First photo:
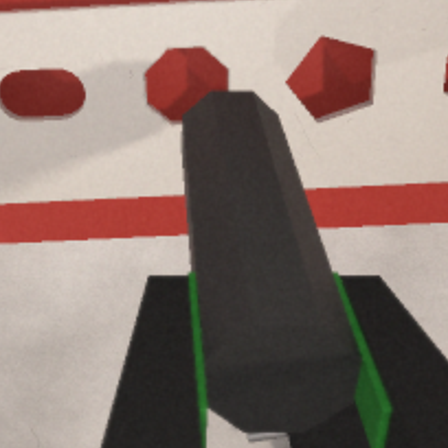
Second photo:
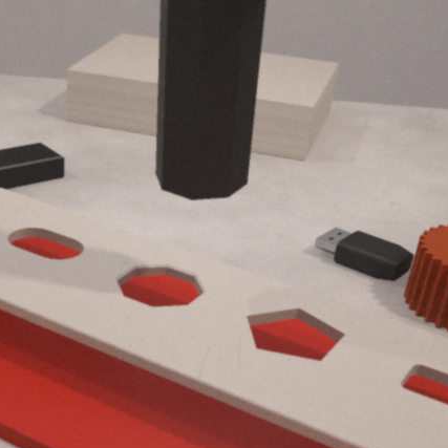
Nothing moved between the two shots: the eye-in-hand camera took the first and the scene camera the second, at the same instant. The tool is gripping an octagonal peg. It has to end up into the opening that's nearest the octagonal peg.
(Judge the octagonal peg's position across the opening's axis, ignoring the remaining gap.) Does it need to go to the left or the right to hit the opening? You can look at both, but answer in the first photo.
left
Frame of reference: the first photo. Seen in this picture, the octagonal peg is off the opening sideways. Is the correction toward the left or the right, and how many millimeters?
Toward the left, 8.6 mm
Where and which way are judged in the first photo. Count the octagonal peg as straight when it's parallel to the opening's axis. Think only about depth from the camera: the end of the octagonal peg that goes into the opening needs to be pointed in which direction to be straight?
Away from the camera
